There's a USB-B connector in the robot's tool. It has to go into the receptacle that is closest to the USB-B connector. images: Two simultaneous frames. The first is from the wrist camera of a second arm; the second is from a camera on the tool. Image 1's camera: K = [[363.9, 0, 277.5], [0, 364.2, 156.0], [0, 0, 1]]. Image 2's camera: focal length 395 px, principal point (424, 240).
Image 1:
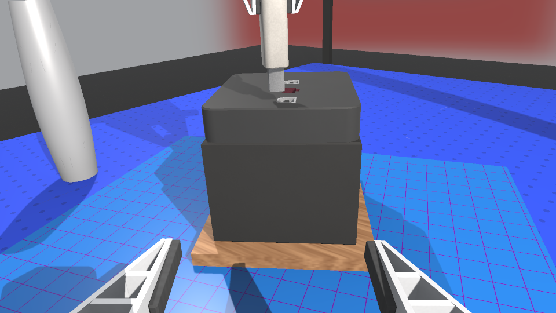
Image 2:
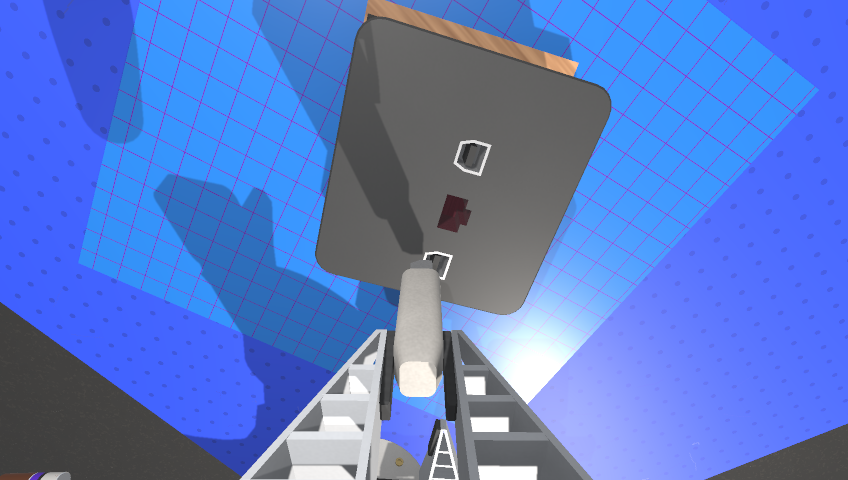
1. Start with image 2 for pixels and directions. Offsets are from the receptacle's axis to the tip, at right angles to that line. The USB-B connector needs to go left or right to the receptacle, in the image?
Right
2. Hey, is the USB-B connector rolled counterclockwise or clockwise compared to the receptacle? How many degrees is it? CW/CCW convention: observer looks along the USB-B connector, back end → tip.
15° counterclockwise
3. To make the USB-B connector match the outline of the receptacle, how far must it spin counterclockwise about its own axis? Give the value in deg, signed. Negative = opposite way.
-15
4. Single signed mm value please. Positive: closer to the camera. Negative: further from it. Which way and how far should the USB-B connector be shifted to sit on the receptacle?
-1
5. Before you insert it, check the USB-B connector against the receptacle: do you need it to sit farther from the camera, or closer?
Farther
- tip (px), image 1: (276, 90)
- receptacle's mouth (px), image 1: (286, 99)
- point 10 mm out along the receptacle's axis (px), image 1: (285, 80)
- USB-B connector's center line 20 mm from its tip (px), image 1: (274, 49)
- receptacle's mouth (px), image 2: (435, 264)
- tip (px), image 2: (421, 270)
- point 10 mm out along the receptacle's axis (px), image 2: (436, 278)
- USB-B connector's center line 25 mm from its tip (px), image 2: (420, 312)
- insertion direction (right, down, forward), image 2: [0.01, -0.41, 0.91]
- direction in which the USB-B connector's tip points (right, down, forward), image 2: [0.01, -0.41, 0.91]
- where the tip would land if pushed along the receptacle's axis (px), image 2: (421, 262)
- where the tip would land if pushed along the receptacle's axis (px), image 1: (276, 100)
